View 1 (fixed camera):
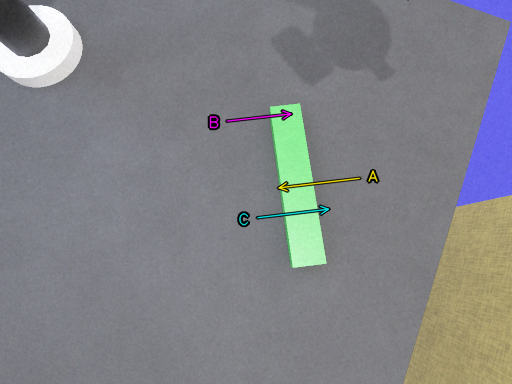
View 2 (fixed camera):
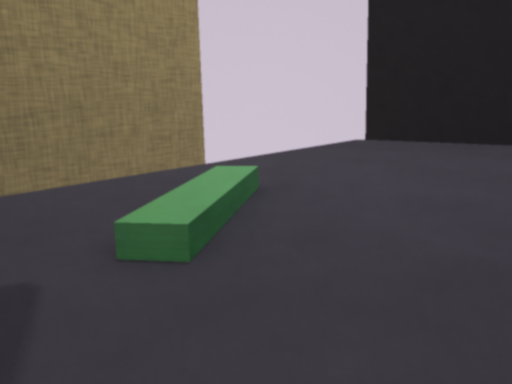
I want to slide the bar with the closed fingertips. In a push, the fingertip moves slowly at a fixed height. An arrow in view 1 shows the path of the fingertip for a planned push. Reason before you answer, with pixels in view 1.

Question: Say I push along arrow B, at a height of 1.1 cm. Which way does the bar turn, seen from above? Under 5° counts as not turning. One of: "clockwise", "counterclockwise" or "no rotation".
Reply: Center of mass: (295, 182)
Path: (227, 121) to (290, 114)
Looking along the push, its line passes 7.2 cm left of the center of mass.
Pushing on the left turns it clockwise.
Answer: clockwise
